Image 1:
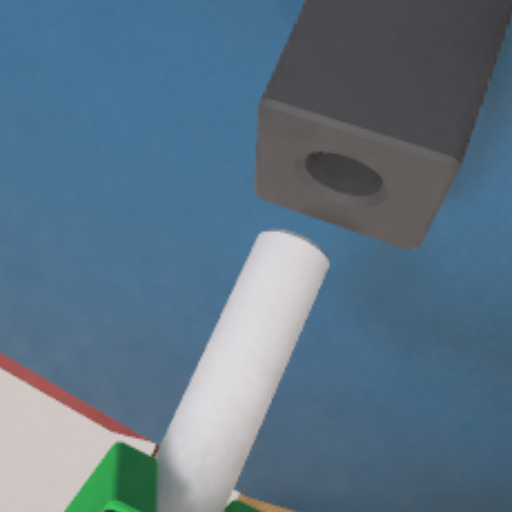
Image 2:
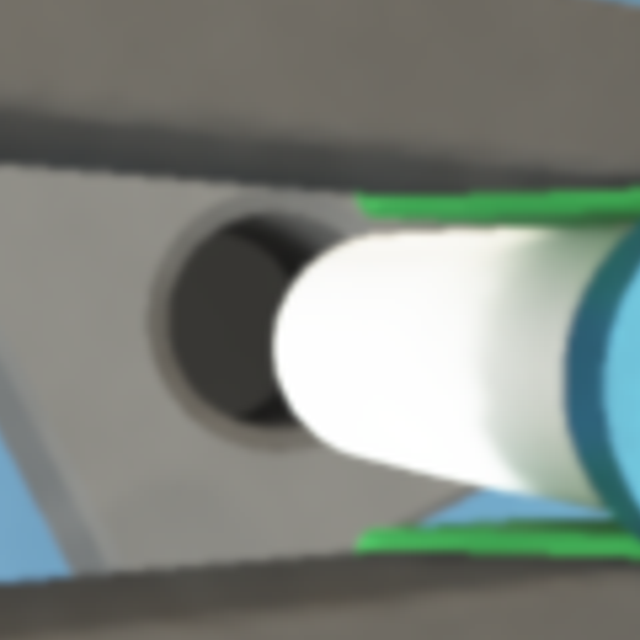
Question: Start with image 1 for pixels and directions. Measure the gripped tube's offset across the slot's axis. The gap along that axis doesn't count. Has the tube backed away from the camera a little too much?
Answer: Yes
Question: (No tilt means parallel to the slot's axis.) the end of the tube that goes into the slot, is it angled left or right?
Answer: right
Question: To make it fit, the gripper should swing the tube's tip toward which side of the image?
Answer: Left
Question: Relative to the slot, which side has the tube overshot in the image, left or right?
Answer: Left
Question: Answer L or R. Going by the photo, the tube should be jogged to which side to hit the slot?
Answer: R
